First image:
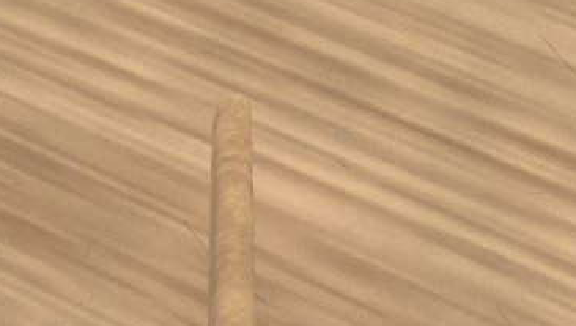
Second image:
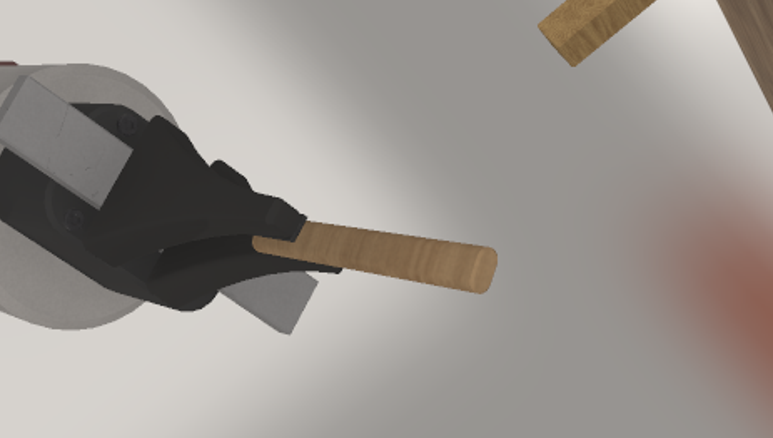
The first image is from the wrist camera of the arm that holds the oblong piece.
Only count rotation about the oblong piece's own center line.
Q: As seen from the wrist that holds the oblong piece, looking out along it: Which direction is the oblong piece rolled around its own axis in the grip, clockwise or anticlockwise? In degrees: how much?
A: 11° clockwise
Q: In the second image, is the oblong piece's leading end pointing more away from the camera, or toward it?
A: toward
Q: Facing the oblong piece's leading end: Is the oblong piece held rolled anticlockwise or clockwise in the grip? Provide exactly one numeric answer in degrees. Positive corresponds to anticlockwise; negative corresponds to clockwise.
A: 11
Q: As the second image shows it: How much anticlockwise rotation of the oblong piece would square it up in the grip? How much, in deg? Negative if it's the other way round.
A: -11
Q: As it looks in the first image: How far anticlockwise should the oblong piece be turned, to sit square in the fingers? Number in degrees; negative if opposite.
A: 11
